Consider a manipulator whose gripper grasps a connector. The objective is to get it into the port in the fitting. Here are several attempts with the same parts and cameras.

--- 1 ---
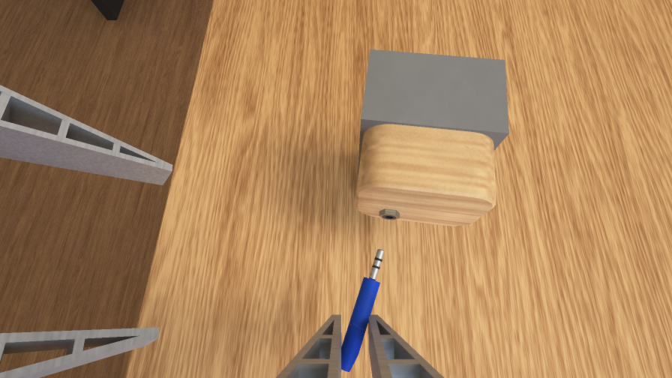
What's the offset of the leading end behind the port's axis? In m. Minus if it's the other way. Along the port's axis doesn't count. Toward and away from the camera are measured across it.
-0.0010
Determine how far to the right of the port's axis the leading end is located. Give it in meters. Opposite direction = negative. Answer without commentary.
-0.0022
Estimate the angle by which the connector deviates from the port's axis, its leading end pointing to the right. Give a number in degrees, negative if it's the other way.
12

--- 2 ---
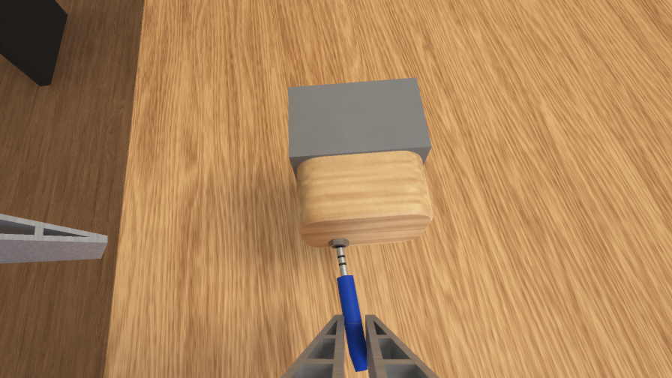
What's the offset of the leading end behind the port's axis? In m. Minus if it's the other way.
0.0010
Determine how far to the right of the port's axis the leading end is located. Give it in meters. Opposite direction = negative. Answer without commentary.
0.0003
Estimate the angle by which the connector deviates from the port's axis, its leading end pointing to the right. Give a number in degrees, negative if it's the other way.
-6

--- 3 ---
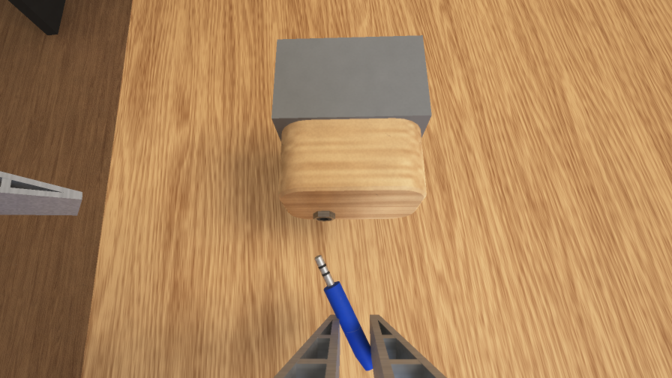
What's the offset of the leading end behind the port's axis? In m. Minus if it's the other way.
0.0022
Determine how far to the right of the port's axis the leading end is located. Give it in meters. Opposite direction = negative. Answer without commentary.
-0.0027
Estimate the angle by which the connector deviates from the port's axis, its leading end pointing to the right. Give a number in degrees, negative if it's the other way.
-26

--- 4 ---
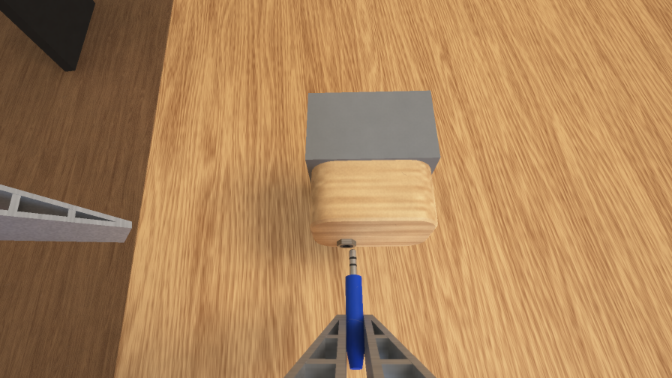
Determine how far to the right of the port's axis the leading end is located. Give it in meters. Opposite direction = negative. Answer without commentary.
0.0030
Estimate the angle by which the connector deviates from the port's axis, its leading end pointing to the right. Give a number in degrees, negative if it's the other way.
0

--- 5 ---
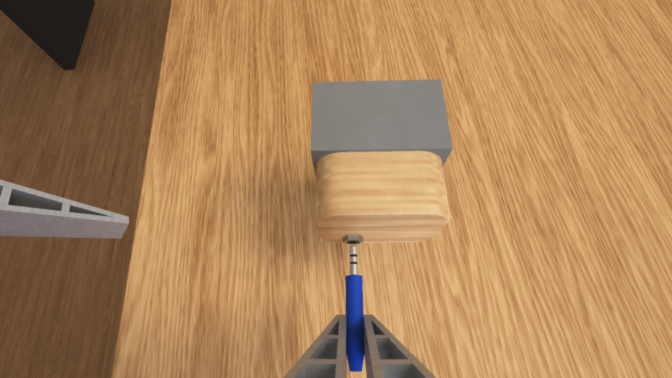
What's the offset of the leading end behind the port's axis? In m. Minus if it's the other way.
0.0000
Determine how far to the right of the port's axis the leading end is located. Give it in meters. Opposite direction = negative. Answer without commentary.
0.0000
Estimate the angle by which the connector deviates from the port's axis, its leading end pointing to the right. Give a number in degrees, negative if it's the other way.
0

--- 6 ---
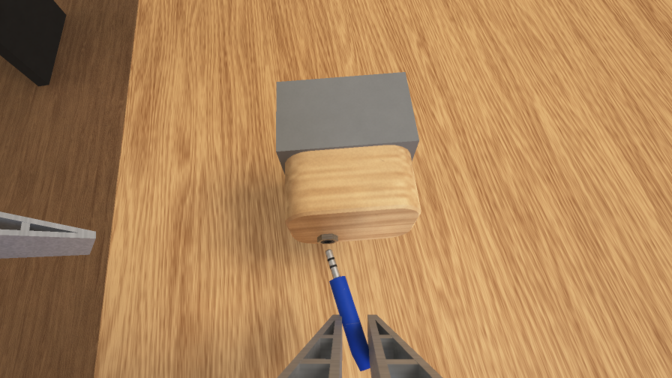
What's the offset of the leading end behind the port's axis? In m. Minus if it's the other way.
0.0029
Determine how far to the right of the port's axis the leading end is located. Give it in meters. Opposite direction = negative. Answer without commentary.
-0.0001
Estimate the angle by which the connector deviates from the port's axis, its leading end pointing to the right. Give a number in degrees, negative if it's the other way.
-14

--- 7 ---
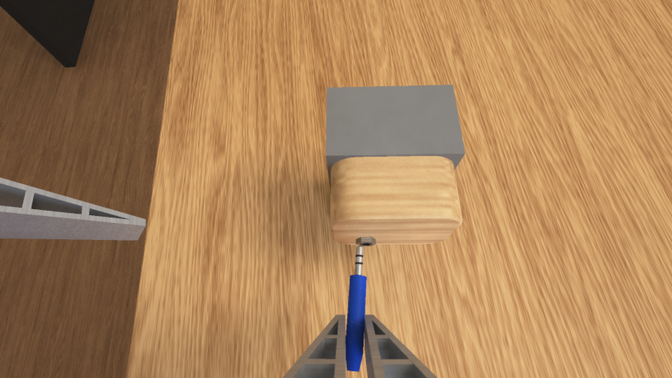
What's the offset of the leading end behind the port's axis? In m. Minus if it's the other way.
-0.0037
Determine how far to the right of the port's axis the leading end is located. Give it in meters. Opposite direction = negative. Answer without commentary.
-0.0030
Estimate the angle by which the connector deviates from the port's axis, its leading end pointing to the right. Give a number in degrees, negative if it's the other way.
5

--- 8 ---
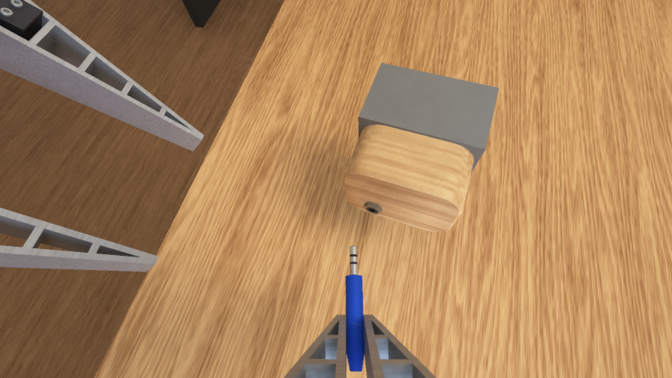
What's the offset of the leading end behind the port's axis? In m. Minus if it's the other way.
-0.0086
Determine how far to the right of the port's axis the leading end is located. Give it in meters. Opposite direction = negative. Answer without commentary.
-0.0027
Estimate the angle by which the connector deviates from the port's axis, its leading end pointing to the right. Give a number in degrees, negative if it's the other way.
-21
